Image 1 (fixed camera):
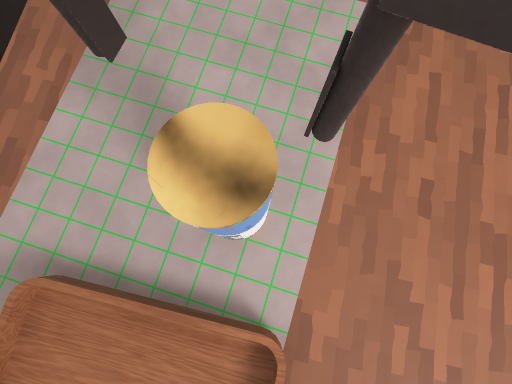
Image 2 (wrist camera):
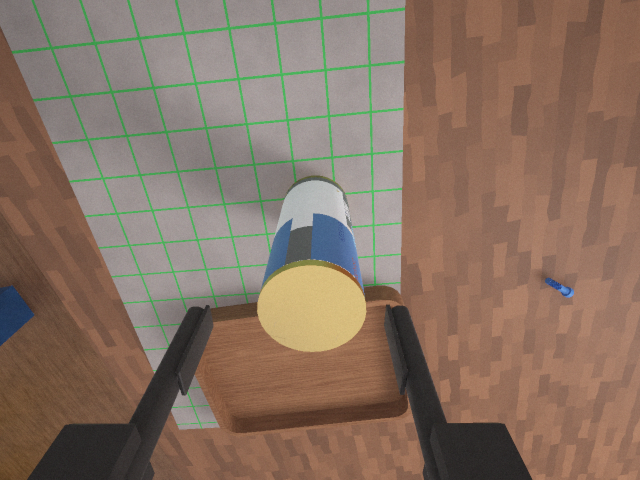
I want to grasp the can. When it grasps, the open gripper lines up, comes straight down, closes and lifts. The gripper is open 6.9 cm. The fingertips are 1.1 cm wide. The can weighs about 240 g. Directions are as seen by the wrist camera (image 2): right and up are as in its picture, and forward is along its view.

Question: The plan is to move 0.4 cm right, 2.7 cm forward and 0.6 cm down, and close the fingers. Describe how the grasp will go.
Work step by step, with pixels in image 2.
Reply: Open fingertips: (237, 316) and (382, 315)
Their height above the table: 13.8 cm
Way in: clear.
Between the pads: nothing. They close 0.4 cm short of it.
Answer: The fingers miss it, and close on air.
